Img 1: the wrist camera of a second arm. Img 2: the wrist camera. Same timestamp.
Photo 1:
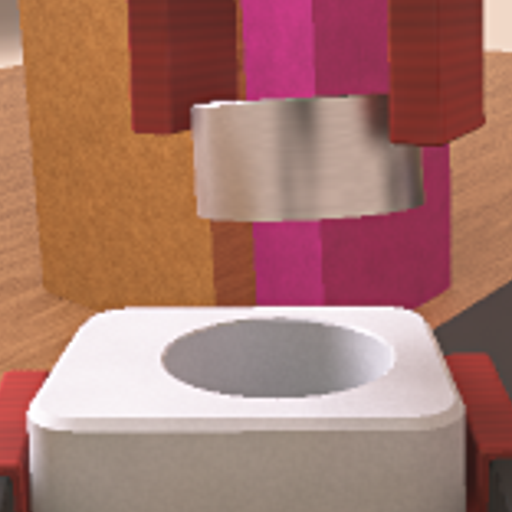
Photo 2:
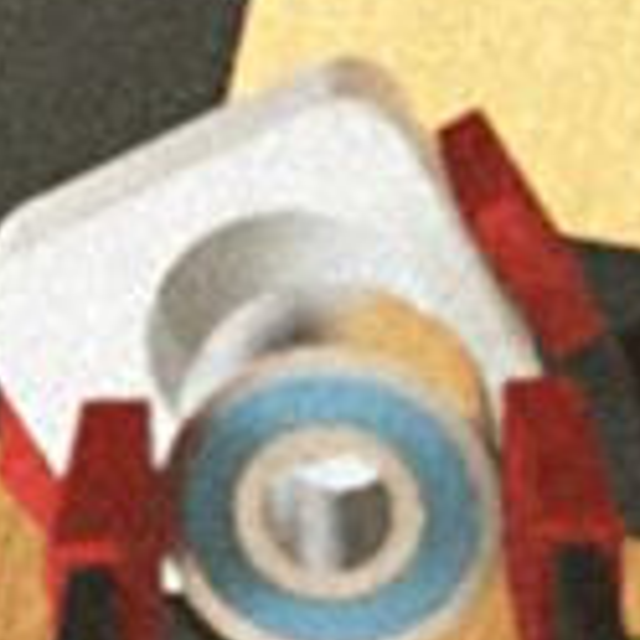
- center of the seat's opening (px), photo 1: [277, 353]
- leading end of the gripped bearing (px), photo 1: [310, 207]
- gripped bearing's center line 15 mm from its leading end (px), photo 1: [303, 112]
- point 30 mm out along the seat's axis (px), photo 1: [272, 168]
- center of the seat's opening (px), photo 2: [289, 343]
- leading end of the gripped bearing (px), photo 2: [337, 431]
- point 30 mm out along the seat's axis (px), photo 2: [290, 482]
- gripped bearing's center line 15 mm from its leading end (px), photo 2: [329, 502]
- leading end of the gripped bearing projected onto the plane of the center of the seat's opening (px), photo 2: [331, 326]
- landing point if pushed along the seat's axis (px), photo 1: [313, 353]
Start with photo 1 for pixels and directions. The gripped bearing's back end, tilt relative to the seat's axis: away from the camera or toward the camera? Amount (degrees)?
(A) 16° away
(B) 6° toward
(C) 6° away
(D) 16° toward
C
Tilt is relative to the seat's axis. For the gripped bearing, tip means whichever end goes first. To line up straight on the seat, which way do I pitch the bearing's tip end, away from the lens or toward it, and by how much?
Away from the lens, 6°
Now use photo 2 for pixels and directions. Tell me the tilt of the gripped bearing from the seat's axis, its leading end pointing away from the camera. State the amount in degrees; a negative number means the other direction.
+5
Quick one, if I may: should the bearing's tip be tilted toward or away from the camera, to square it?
Toward
